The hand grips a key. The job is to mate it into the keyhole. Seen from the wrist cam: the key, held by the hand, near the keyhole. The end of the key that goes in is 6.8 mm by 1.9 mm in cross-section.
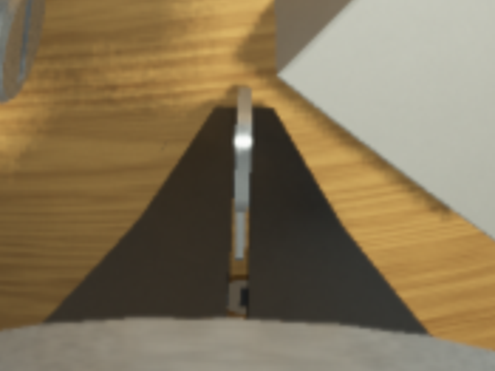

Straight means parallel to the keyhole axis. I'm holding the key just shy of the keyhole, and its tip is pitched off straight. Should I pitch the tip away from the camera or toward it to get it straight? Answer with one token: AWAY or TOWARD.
AWAY
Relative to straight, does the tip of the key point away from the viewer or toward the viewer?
toward
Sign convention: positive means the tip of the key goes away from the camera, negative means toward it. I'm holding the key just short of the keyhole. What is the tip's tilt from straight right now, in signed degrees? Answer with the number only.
-3.2
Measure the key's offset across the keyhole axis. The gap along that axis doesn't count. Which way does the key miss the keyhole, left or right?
left
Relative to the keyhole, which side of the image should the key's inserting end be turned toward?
Left
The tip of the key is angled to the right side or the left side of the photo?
It is angled to the right side.
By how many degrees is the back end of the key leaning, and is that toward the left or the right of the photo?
2.2°, toward the left.
